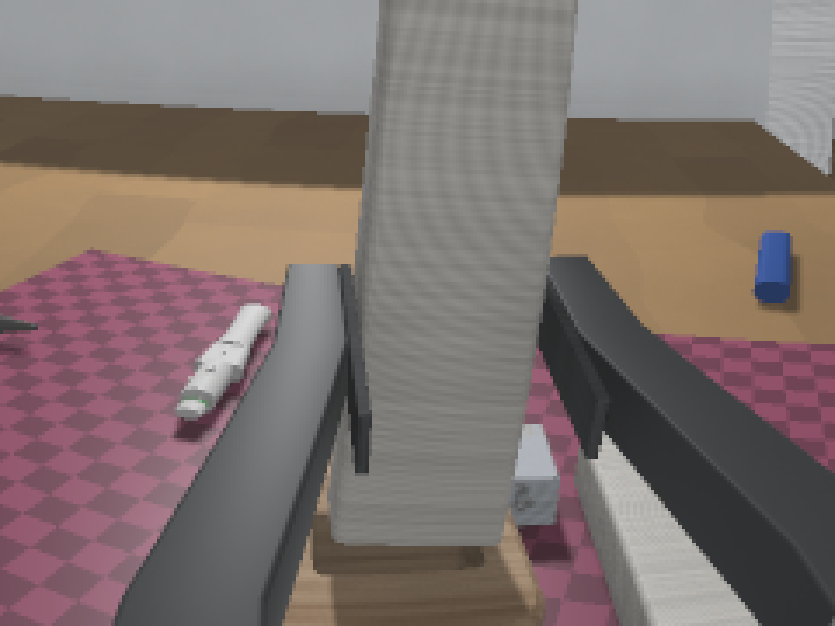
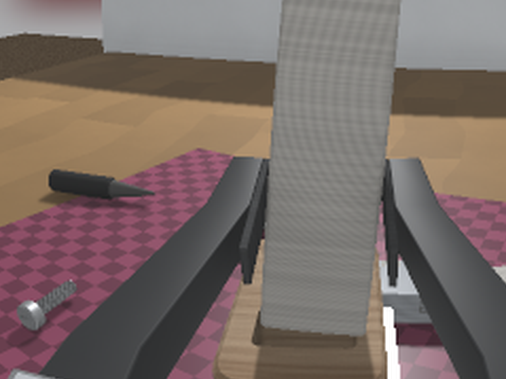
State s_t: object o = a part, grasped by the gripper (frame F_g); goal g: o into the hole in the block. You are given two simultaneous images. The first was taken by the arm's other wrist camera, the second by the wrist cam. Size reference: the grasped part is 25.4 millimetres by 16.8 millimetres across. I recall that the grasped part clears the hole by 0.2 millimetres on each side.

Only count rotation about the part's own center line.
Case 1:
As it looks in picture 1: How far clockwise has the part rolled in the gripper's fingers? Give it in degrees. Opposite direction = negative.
0
